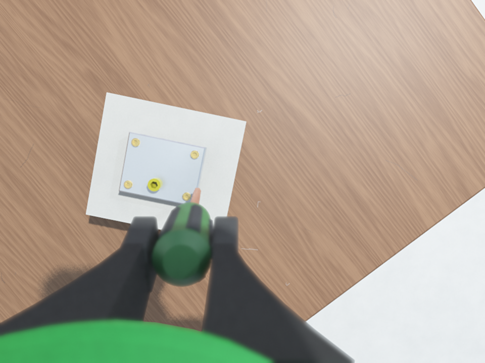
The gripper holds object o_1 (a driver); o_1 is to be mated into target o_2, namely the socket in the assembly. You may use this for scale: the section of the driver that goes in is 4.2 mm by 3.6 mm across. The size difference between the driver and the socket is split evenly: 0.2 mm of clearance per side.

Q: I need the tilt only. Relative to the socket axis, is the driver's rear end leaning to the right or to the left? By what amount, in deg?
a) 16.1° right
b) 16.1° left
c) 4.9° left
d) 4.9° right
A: d
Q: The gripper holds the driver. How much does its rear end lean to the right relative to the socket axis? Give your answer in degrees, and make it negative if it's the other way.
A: +4.9
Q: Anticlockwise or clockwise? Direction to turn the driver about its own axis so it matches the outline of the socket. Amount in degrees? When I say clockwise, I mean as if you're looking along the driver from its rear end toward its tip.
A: Unclear from this view: somewhere between 21.0° clockwise and 13.0° anticlockwise. A closer look or another angle would help.
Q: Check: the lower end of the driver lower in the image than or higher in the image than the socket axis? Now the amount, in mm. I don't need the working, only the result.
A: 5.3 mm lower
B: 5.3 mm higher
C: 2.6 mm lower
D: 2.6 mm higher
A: C
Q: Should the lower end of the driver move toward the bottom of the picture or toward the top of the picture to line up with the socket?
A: up
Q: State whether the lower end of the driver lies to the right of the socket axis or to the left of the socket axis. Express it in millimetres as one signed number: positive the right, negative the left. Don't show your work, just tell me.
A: +27.1
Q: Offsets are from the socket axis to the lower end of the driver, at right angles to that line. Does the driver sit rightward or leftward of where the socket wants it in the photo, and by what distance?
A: Rightward, 27.1 mm
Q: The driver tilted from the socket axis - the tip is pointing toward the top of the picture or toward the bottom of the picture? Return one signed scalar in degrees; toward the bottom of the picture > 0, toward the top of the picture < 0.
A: -1.2
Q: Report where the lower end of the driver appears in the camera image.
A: (197,190)
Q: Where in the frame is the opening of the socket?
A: (154,184)
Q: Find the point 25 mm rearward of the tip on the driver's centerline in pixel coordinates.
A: (196,197)
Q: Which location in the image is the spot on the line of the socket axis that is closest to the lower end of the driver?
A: (150,186)
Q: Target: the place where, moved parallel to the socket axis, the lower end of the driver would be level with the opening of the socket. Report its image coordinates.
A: (199,189)
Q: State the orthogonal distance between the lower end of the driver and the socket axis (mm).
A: 27.3
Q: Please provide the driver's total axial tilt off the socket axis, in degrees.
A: 5.0
